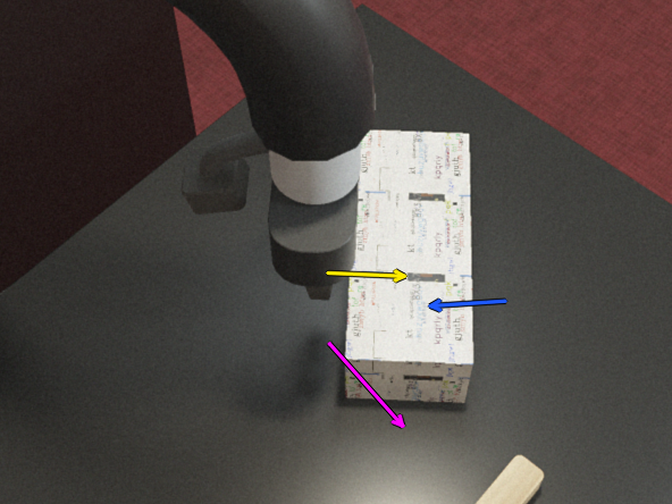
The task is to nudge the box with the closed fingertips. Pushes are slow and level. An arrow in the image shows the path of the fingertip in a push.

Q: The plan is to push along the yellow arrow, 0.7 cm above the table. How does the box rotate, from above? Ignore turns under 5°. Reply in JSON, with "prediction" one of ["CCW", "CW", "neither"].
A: {"prediction": "neither"}
